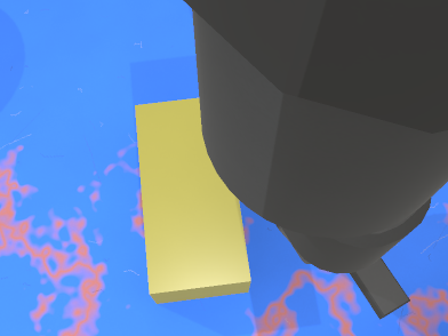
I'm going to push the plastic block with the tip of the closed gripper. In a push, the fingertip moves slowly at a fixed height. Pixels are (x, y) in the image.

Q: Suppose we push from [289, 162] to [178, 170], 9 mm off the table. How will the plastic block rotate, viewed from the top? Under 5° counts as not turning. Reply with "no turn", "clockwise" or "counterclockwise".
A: counterclockwise
